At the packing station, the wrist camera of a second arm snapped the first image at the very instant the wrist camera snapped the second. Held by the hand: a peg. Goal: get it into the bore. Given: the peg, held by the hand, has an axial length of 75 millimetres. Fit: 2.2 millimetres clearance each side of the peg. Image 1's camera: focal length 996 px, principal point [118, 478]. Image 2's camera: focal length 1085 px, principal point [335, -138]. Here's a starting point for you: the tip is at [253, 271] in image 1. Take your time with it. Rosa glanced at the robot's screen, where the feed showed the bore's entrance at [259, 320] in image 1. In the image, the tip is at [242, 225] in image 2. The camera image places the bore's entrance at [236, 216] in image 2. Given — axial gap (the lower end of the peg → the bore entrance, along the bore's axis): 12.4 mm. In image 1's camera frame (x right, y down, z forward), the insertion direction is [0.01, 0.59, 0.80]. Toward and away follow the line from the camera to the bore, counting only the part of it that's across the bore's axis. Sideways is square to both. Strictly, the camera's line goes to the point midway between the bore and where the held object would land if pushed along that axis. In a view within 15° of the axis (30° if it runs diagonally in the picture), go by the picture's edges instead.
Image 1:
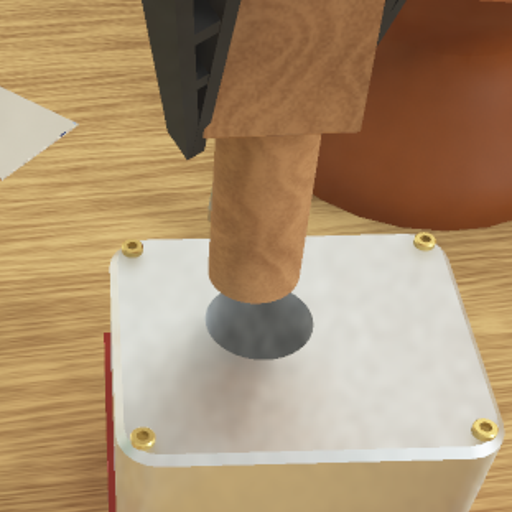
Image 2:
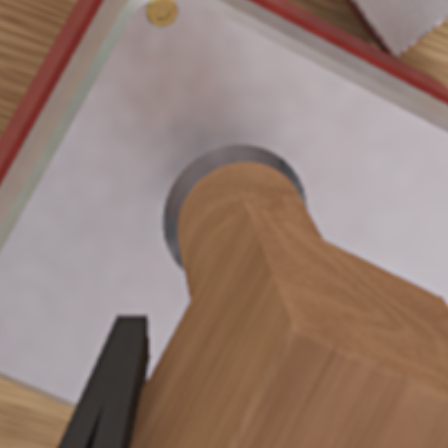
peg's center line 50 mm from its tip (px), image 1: [276, 52]
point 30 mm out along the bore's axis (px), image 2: [267, 293]
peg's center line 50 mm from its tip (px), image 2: [300, 387]
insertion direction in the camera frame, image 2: [-0.23, -0.03, 0.97]
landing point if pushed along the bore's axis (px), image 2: [231, 198]
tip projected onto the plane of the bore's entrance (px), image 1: [248, 313]
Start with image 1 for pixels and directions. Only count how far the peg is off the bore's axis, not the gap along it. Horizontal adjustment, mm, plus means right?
3 mm
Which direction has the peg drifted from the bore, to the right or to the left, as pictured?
It has drifted to the left.
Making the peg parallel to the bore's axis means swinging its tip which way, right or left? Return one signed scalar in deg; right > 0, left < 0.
-1
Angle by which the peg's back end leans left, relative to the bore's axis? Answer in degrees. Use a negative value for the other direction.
1
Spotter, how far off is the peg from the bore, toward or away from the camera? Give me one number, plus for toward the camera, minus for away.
-2 mm
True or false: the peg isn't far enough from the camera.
False
